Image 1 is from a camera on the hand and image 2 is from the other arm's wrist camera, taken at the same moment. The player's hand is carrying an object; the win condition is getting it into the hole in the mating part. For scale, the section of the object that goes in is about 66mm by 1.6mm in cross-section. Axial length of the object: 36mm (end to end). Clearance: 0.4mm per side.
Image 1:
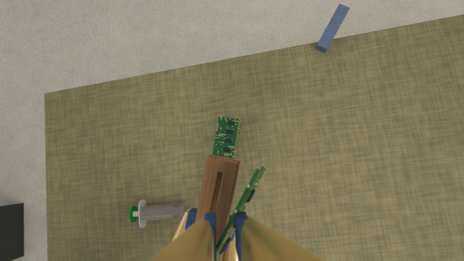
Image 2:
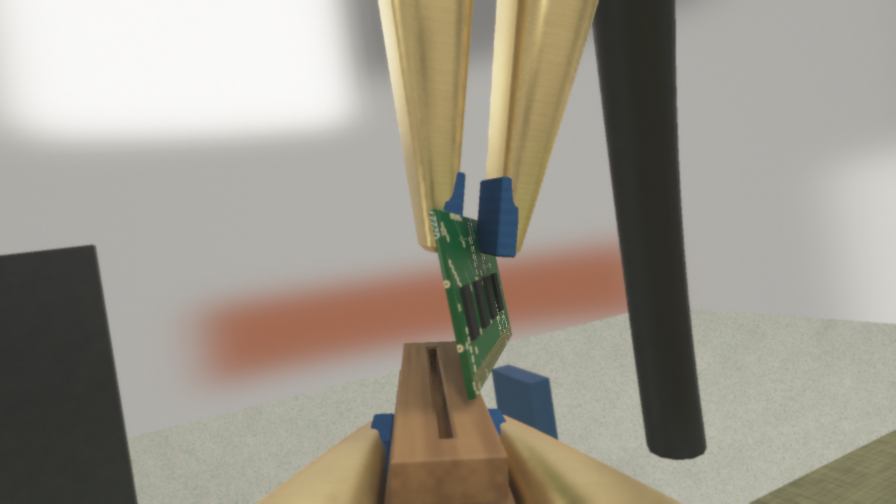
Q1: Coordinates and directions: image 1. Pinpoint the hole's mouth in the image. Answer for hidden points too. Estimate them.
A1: (209, 230)
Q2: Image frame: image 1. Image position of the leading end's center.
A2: (238, 220)
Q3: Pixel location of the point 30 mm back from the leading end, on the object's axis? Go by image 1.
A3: (228, 229)
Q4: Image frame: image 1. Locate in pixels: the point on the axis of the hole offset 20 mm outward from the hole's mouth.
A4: (204, 241)
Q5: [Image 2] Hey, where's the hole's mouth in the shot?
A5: (437, 378)
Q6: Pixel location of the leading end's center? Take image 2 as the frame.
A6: (495, 359)
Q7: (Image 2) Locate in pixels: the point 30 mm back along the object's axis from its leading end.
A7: (471, 241)
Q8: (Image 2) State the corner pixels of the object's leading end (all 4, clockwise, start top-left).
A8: (506, 336), (511, 335), (477, 397), (469, 398)
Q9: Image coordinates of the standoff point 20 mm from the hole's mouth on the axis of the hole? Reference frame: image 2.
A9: (435, 292)
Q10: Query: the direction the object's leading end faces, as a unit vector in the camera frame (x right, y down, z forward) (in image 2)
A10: [0.20, 0.98, -0.03]
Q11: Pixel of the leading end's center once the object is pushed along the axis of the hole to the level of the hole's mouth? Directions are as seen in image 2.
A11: (496, 365)
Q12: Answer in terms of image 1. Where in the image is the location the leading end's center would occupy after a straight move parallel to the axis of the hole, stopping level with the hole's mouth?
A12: (238, 219)
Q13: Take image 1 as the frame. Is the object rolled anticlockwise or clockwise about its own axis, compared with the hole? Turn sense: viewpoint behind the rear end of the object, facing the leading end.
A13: Clockwise
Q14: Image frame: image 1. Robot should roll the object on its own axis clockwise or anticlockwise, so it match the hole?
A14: anticlockwise
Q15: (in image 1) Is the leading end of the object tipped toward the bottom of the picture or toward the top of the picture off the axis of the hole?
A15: Down
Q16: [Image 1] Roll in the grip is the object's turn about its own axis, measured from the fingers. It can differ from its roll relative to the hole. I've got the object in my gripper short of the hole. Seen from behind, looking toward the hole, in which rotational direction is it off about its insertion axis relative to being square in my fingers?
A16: Clockwise
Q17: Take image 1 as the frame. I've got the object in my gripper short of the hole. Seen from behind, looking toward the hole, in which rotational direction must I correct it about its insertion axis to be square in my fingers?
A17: Counter-clockwise
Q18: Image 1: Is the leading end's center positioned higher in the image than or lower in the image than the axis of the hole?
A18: Higher
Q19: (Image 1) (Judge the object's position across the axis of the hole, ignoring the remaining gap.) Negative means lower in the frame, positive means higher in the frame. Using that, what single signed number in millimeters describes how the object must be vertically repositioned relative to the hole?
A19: -6 mm
